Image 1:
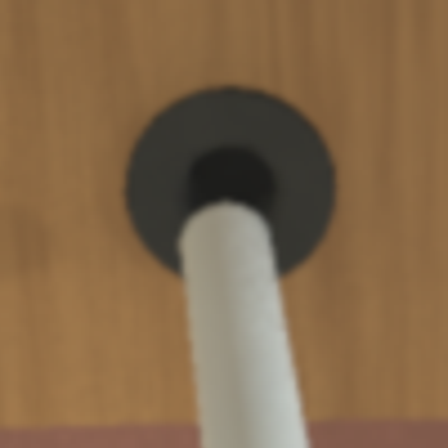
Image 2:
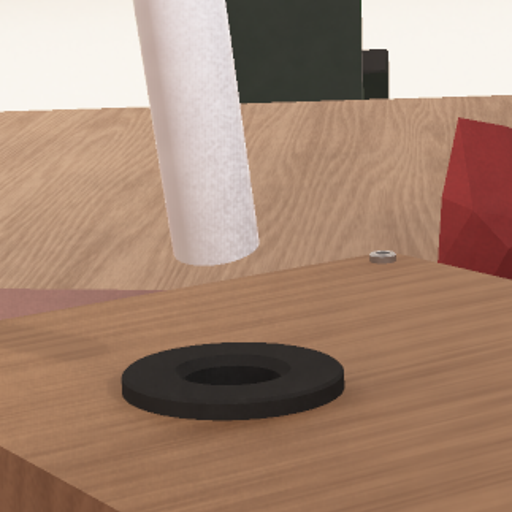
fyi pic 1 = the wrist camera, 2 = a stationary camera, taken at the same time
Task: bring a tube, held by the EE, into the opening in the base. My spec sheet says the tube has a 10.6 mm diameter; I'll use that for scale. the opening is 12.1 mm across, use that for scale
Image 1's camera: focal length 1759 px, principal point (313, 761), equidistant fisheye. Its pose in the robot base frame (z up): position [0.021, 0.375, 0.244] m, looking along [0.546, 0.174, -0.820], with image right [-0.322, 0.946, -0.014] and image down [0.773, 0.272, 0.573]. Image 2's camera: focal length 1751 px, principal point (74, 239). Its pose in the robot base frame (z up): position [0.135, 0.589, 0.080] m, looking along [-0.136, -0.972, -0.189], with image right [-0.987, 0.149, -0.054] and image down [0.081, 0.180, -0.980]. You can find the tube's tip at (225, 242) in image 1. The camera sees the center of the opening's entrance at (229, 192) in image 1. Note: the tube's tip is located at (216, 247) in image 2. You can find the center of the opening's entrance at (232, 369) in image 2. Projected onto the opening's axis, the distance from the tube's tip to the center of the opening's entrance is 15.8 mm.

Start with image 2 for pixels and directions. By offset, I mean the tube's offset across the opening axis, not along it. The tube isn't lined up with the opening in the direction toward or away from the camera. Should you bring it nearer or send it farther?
Farther
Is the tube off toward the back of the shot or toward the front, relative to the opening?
Toward the front
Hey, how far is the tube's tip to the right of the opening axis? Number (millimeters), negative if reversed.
-1.4
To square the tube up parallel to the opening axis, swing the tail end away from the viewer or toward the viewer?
Away
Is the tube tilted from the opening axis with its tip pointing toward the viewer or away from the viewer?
Away
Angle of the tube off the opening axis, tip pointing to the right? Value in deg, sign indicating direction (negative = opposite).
6
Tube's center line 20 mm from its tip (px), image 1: (237, 328)
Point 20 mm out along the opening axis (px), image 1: (220, 239)
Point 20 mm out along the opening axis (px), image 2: (225, 211)
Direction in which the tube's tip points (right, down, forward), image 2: [0.17, 0.91, 0.38]
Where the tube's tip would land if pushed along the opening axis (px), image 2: (221, 372)
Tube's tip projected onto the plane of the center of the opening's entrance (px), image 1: (232, 205)
